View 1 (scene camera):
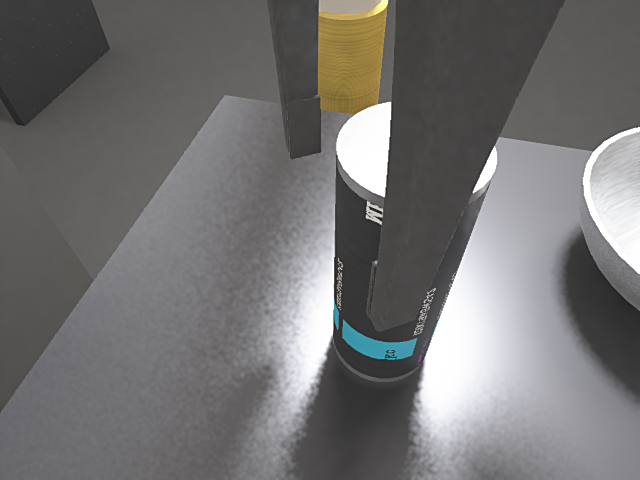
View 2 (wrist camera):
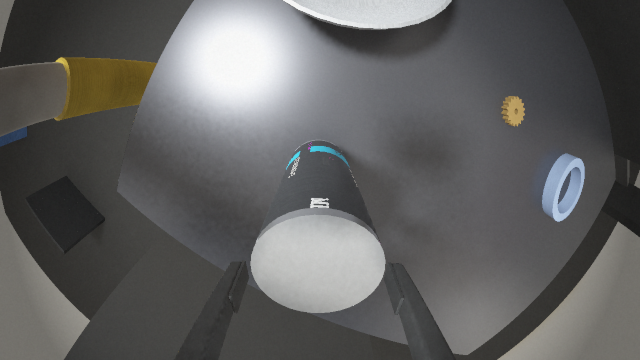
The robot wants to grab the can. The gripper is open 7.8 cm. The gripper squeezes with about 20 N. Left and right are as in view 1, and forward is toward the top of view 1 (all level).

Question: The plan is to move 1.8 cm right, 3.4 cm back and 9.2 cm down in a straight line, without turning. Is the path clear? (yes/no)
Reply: no
